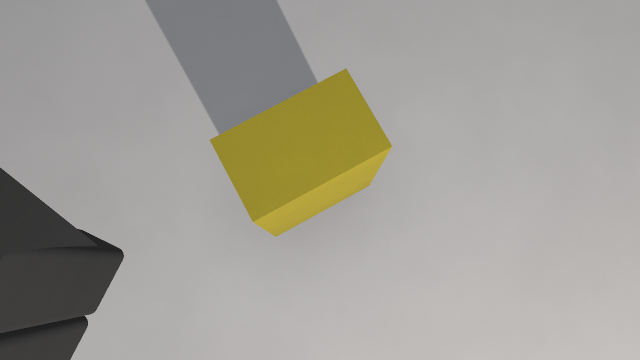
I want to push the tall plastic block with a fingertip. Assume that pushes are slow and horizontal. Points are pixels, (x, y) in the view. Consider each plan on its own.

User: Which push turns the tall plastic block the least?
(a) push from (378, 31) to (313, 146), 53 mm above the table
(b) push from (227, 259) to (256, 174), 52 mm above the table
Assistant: (a)

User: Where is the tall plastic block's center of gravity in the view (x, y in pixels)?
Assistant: (304, 167)
